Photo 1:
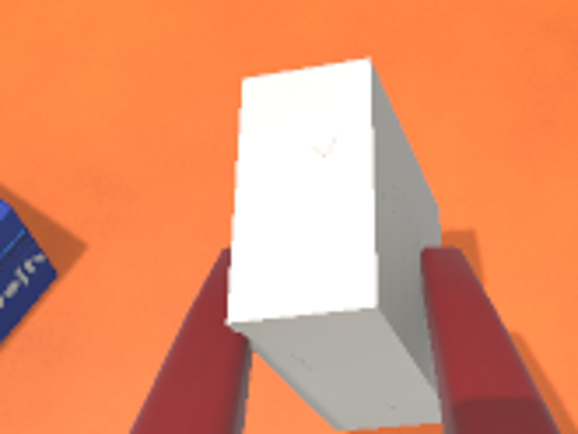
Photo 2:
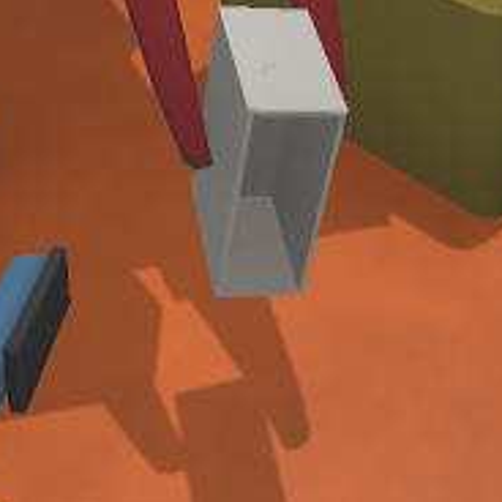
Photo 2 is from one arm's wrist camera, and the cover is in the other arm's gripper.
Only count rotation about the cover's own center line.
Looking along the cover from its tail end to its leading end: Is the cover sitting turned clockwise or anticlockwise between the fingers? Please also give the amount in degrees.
16.2 deg anticlockwise

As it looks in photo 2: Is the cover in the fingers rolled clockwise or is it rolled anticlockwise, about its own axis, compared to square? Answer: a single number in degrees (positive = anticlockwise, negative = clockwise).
-16.2

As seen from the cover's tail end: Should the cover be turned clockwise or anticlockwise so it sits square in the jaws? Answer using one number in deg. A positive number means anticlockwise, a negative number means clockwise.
-16.2
